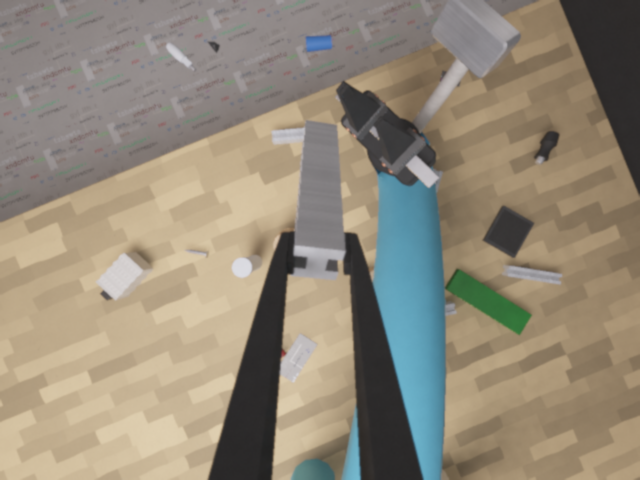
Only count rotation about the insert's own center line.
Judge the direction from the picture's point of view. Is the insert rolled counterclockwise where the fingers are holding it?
No
